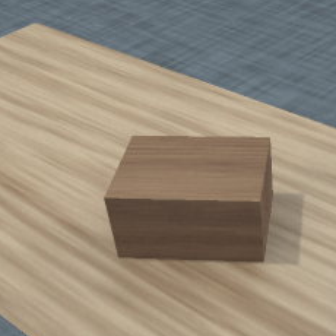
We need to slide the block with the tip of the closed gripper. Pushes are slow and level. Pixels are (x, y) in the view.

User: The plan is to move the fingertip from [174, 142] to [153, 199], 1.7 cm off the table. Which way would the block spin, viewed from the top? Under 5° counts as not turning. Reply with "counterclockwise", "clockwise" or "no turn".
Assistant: counterclockwise

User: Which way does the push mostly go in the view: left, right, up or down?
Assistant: down
